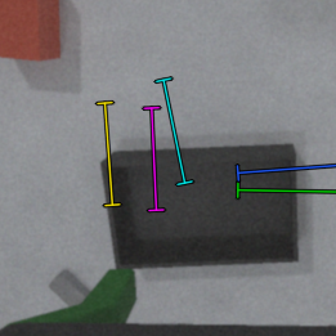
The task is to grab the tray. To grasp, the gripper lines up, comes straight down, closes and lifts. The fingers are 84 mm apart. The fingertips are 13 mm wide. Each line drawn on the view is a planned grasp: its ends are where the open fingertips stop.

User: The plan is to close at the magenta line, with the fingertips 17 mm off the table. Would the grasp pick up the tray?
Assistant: Yes.
